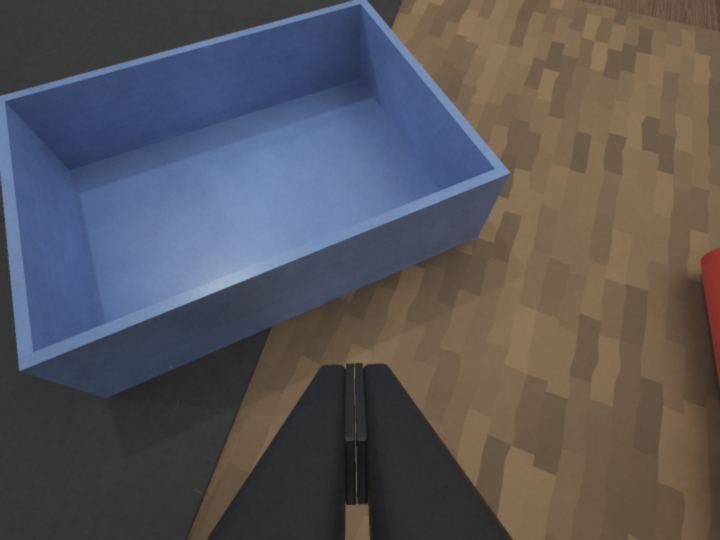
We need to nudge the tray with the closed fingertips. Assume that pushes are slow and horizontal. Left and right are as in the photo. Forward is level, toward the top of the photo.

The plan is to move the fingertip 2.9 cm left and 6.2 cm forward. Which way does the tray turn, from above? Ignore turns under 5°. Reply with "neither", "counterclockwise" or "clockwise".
neither
